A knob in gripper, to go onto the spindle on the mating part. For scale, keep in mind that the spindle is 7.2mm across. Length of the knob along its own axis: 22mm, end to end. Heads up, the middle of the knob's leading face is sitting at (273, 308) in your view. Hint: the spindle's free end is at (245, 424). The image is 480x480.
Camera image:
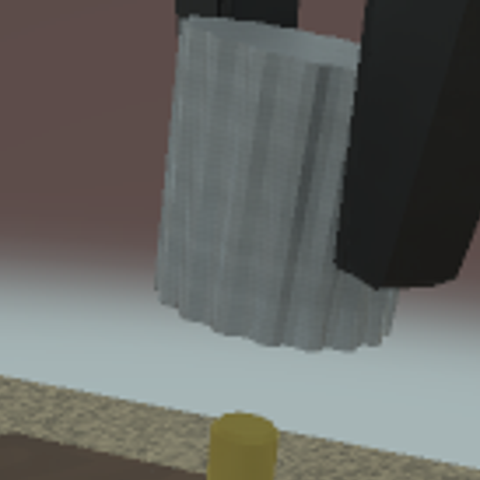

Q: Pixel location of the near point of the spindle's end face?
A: (244, 435)
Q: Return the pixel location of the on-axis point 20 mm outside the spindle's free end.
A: (267, 217)
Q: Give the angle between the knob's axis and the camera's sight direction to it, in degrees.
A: 74
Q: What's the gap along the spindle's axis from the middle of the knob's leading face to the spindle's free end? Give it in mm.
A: 11.7 mm
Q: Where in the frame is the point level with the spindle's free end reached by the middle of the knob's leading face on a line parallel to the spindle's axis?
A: (260, 422)
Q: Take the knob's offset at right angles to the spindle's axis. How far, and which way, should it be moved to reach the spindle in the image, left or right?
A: 1.5 mm left
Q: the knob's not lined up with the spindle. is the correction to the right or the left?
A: to the left
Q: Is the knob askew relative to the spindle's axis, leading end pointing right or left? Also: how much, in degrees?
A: 3 degrees left
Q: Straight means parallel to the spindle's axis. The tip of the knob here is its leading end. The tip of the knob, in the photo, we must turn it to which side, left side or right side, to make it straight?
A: right
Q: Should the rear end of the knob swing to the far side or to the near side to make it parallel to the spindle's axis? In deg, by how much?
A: 1 degree to the near side
